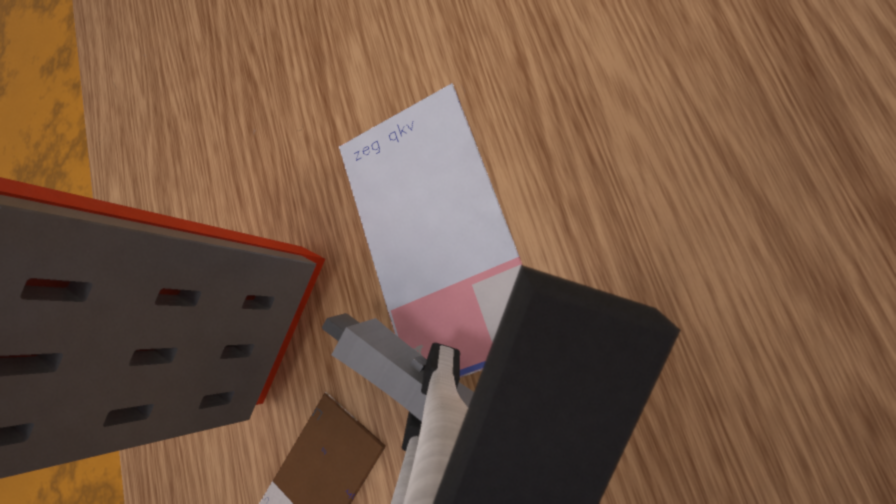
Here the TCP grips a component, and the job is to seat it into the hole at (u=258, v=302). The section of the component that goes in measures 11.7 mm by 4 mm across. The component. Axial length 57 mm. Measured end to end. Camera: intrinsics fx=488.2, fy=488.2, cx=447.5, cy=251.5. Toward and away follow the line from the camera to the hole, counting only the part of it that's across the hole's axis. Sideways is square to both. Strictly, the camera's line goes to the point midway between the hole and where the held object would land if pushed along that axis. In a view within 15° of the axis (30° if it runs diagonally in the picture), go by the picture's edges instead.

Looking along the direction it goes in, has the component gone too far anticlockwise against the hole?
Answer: Yes
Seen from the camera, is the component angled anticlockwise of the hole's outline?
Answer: Yes
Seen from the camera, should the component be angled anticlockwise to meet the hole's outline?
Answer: No
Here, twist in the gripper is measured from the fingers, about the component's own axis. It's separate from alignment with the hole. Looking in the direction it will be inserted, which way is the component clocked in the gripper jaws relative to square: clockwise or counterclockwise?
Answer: Clockwise
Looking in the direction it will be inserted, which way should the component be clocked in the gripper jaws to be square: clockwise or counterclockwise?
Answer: Counterclockwise
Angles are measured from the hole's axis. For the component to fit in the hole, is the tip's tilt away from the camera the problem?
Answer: No
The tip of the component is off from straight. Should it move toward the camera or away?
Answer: away
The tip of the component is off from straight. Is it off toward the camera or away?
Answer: toward
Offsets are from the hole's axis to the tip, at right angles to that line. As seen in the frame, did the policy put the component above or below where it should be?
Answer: Above
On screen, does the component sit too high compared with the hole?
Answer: Yes
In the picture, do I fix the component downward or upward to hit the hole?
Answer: Fix it downward in the picture.
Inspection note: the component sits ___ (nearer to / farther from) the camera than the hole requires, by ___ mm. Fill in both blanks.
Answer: Farther from, 9.0 mm
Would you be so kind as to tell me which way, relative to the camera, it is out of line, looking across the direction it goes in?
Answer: Away from the camera
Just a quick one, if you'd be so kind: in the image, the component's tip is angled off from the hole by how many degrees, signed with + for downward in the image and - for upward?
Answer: -6°
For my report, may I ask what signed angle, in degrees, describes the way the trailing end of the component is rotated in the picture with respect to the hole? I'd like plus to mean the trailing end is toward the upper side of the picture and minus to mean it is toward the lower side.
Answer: -6°
